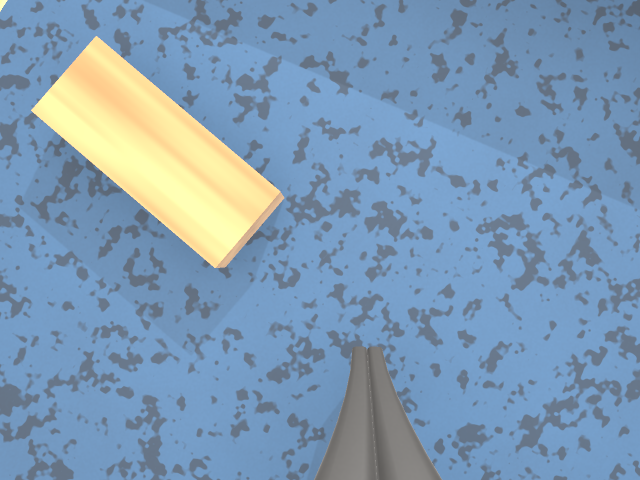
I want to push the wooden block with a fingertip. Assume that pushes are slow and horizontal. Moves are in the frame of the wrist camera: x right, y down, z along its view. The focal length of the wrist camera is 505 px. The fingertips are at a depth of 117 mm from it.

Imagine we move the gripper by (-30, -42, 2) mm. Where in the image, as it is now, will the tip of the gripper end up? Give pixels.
(235, 179)

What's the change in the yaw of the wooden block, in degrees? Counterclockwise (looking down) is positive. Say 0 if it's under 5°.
11
